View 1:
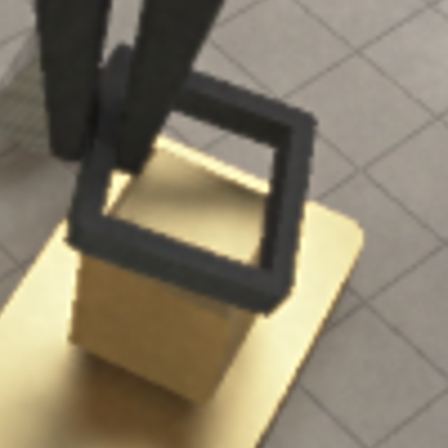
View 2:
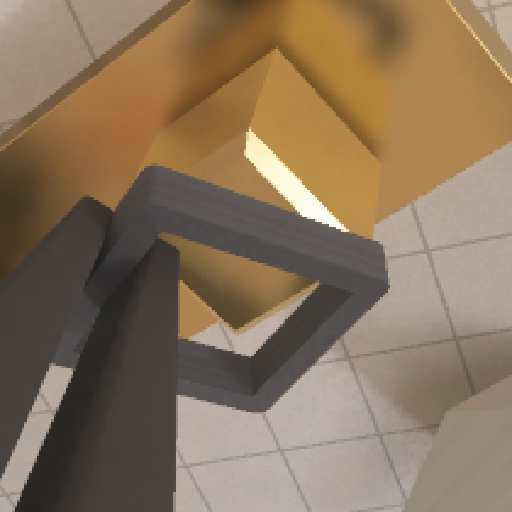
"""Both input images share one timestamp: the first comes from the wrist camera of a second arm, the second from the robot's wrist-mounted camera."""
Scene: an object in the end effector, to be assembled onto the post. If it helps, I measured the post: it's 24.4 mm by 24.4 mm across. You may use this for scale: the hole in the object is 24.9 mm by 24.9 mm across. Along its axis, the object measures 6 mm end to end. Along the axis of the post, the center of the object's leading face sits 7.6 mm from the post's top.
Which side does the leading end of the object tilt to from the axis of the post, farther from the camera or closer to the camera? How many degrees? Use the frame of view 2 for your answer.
10° closer

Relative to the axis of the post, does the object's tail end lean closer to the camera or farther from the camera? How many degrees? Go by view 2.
10° farther

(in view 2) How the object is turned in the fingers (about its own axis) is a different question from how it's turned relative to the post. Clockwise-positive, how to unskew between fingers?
+3°

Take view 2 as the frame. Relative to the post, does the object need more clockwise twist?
Yes.

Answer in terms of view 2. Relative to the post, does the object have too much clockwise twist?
No.
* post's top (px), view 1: (192, 221)
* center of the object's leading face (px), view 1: (185, 190)
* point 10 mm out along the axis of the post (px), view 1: (201, 177)
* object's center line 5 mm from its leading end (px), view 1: (199, 173)
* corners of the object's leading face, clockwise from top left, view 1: (101, 63), (299, 137), (272, 321), (60, 247)
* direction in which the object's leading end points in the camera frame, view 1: [-0.32, 0.40, 0.86]
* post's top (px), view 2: (239, 248)
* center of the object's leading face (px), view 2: (211, 281)
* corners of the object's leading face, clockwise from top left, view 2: (148, 159), (388, 244), (261, 376), (38, 317)
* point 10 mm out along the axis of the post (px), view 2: (225, 296)
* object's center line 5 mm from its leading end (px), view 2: (211, 313)
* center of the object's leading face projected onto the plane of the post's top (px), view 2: (223, 245)
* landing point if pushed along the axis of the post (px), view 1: (178, 223)

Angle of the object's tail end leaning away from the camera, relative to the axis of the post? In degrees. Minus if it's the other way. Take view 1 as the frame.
-5

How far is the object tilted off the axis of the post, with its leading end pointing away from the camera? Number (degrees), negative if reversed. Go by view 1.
+5
